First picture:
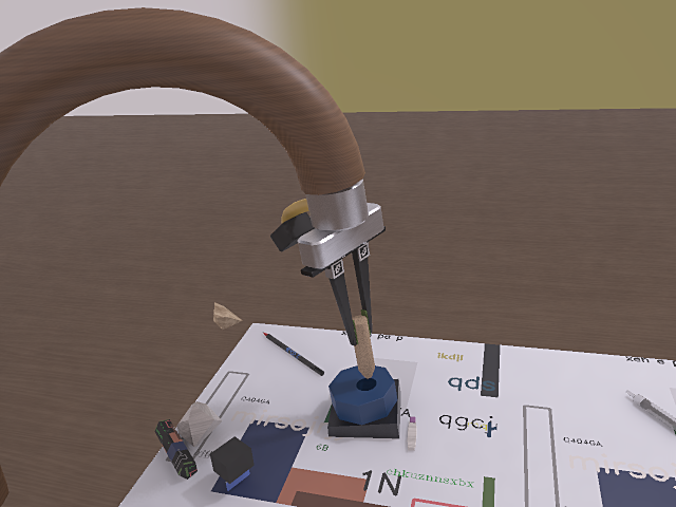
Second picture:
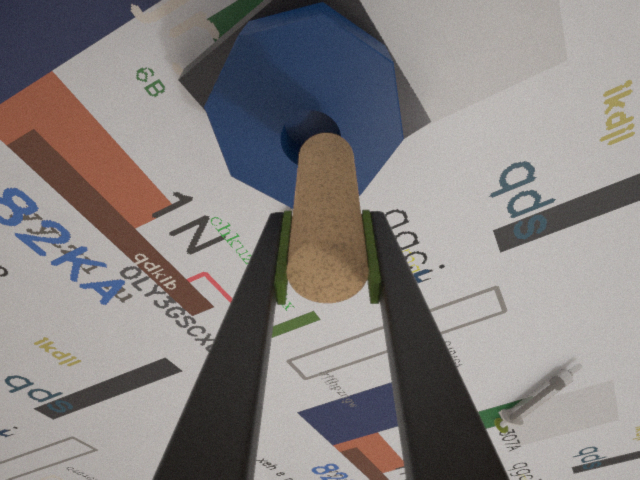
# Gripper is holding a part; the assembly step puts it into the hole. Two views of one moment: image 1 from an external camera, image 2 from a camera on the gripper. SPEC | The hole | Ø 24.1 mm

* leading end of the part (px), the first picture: (368, 376)
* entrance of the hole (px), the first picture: (366, 384)
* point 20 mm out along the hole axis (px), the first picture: (363, 370)
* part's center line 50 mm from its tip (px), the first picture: (361, 339)
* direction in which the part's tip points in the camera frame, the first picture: [0.17, 0.90, 0.40]
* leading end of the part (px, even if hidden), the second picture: (326, 145)
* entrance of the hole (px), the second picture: (310, 140)
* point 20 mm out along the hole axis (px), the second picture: (309, 162)
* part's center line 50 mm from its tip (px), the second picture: (326, 215)
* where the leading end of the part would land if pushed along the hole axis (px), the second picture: (326, 138)
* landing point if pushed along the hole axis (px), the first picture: (369, 381)
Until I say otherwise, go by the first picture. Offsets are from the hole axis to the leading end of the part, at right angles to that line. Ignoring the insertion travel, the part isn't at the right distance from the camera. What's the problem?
It's too far from the camera.
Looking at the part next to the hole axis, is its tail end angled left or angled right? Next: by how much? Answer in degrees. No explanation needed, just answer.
0°
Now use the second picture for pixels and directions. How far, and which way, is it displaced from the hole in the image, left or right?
6.0 mm right
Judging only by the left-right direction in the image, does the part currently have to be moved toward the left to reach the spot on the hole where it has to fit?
Yes
